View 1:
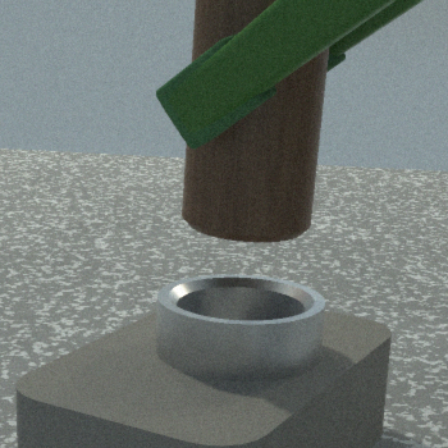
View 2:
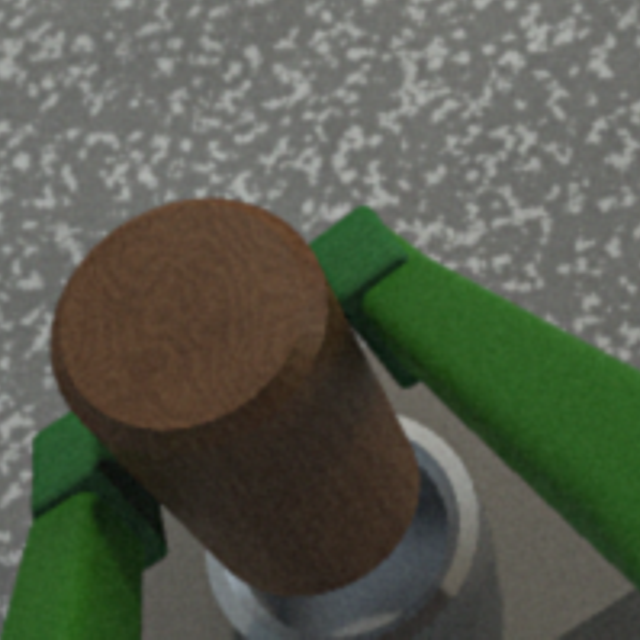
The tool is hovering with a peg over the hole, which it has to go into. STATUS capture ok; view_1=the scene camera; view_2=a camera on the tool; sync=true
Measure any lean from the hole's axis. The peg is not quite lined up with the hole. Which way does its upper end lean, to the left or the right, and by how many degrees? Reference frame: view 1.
To the right, 2°

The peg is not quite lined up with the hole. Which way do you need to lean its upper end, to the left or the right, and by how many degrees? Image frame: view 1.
To the left, 2°

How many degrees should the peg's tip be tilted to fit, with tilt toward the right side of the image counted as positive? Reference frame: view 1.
2°
